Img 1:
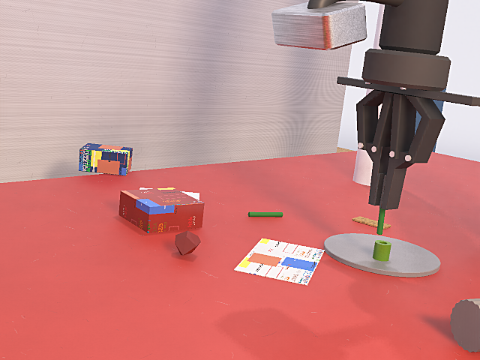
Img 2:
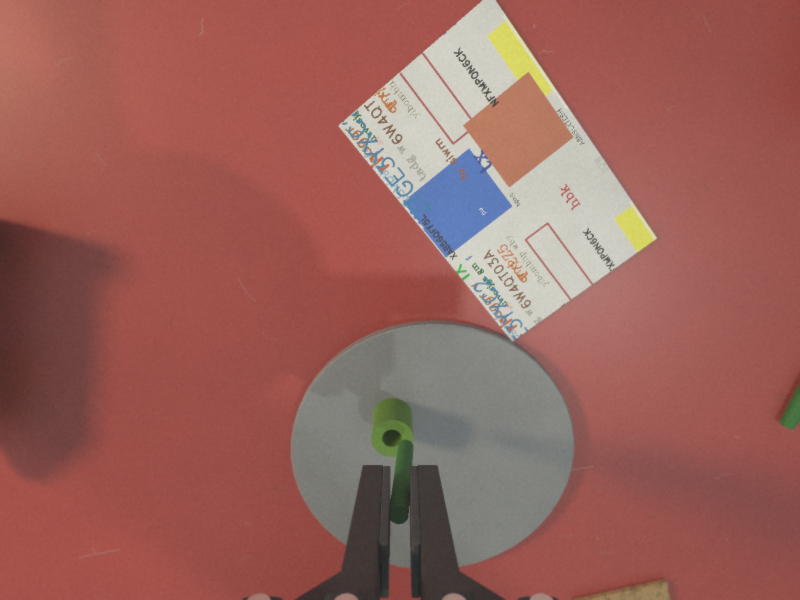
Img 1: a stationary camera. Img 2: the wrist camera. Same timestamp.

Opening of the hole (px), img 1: (383, 242)
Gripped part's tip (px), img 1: (379, 233)
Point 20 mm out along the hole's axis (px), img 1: (387, 218)
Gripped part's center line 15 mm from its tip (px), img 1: (381, 216)
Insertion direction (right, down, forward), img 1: [-0.11, 0.97, 0.21]
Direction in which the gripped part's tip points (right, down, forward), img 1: [-0.04, 0.94, 0.33]
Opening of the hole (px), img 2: (392, 438)
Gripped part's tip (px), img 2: (405, 446)
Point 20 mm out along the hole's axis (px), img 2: (391, 479)
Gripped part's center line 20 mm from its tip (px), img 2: (402, 481)
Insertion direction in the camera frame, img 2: [0.00, -0.30, 0.95]
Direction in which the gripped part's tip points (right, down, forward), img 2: [0.06, -0.17, 0.98]
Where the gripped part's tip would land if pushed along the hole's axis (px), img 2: (405, 434)
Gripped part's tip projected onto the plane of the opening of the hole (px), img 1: (378, 241)
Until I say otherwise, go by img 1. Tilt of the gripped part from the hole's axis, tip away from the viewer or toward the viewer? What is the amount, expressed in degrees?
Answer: 7.8° away
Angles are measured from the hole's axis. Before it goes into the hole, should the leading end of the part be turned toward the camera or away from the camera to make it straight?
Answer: toward
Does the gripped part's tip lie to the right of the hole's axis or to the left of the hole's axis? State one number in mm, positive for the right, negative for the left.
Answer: -4.1
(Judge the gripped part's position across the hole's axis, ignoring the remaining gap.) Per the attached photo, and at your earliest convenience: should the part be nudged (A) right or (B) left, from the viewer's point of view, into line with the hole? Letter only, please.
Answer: A
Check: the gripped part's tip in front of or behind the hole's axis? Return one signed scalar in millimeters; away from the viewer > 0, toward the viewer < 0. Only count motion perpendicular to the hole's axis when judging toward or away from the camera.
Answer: +1.6
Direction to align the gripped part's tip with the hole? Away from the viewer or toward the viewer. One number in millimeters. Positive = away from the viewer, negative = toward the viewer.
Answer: -1.6
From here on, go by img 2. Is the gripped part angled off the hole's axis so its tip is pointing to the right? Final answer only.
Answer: Yes
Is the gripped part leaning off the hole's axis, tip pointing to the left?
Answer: No
